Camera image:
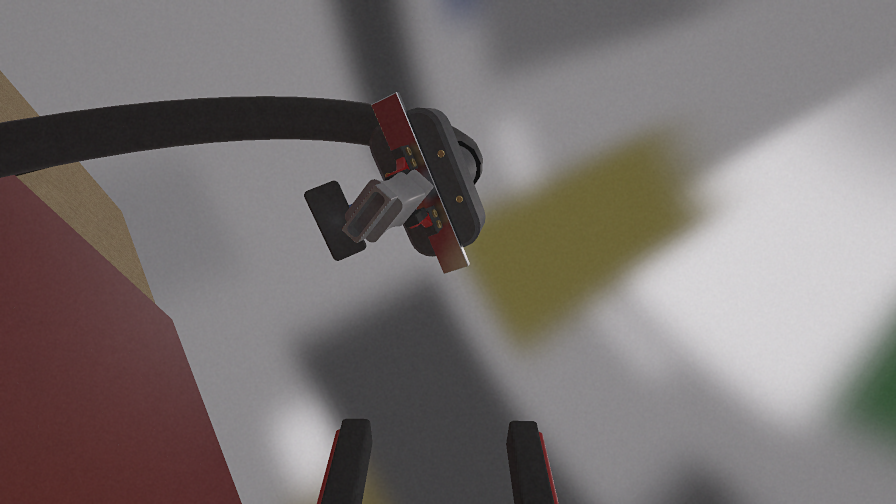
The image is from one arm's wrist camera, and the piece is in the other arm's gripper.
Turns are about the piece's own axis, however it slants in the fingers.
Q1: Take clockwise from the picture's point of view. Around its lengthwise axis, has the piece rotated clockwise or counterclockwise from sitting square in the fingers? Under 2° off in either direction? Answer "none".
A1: Counterclockwise
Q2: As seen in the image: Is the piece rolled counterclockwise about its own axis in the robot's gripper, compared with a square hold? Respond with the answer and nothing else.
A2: Yes
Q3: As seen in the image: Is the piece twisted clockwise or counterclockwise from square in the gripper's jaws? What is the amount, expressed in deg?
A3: Counterclockwise, 27.6°
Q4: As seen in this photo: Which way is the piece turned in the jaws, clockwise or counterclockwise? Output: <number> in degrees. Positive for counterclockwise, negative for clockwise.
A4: 27.6
